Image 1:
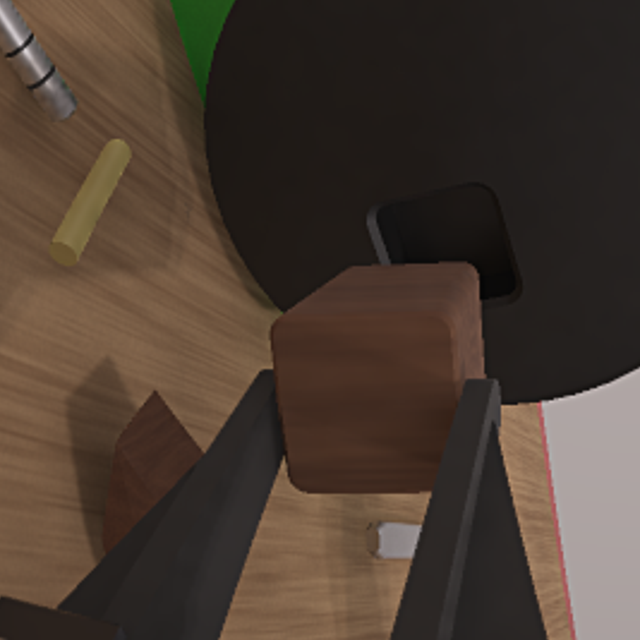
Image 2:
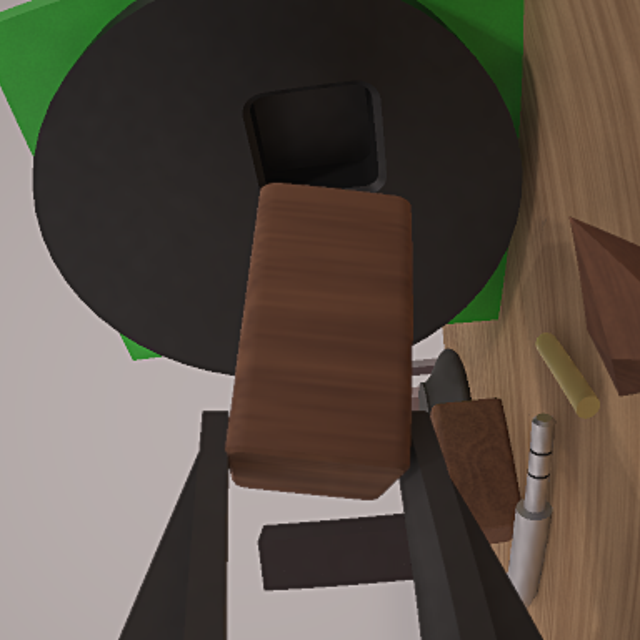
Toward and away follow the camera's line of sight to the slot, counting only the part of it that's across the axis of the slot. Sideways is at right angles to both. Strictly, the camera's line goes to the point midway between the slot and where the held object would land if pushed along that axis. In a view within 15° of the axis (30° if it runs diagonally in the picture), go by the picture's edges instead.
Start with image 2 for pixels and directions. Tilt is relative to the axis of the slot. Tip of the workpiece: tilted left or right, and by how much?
Right by 9°
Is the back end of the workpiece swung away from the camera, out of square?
Yes
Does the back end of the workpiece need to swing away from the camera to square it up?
No
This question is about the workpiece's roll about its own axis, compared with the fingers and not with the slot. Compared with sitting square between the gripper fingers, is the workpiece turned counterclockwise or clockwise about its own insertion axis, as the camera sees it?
Counterclockwise
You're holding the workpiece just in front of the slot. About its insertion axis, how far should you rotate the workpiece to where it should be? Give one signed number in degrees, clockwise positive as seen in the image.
-11°
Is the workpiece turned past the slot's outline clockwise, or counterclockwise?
clockwise
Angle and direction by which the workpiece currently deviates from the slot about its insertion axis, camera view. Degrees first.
11° clockwise
